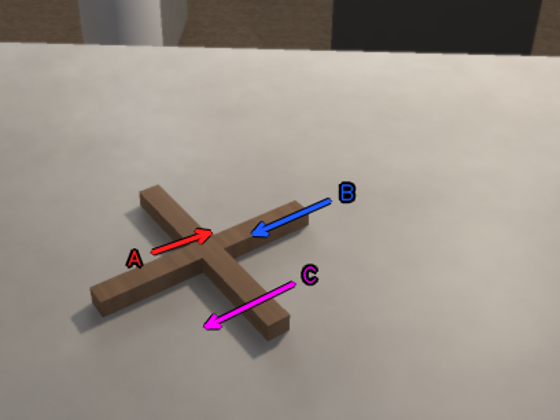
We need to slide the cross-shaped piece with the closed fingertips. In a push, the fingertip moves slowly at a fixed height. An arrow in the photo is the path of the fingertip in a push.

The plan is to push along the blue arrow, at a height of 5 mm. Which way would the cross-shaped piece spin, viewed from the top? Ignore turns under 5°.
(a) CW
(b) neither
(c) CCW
b

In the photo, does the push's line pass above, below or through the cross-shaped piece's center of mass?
Through it

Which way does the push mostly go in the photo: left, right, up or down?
left
